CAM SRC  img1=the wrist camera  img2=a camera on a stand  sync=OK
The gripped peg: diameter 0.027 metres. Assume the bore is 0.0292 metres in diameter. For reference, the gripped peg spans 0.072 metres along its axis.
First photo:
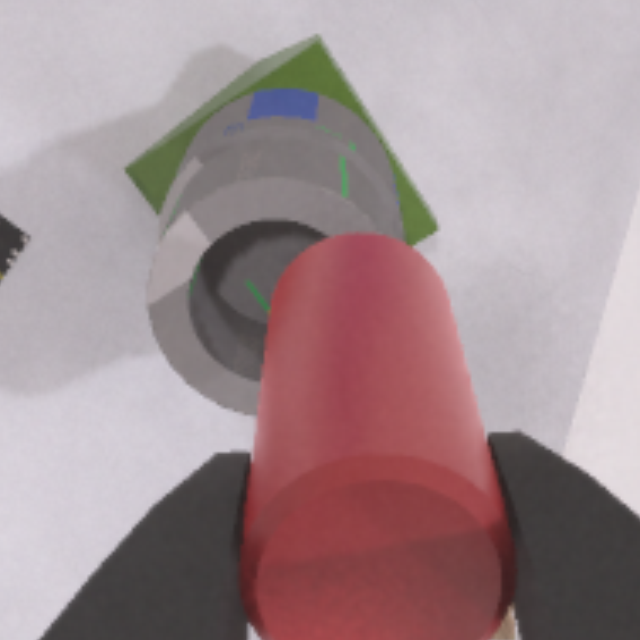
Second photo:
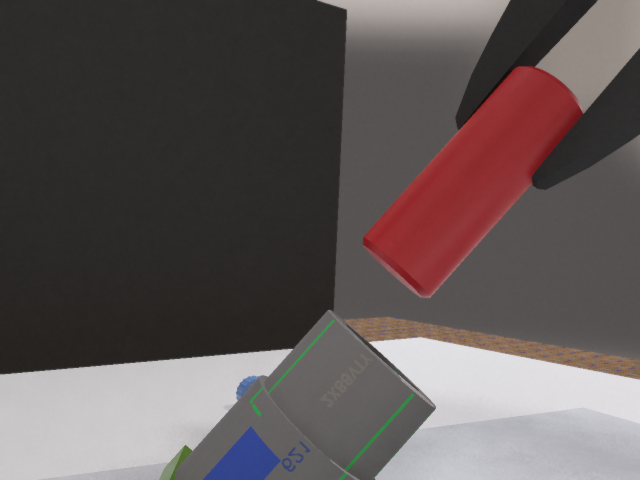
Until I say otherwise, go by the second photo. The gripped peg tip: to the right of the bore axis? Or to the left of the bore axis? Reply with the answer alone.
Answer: left
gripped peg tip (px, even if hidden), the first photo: (360, 315)
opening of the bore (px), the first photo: (276, 304)
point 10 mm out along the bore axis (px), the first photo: (273, 326)
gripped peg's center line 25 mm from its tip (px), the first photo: (365, 384)
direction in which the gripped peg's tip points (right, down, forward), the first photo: [-0.06, -0.41, 0.91]
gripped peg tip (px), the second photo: (392, 271)
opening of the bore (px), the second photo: (382, 357)
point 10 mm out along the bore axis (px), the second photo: (404, 332)
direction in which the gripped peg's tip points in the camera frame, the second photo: [-0.67, 0.74, -0.02]
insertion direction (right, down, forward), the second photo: [-0.67, 0.74, -0.02]
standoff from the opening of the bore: 21.1 mm
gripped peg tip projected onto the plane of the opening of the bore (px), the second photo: (345, 323)
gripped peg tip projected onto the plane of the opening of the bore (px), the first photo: (357, 270)
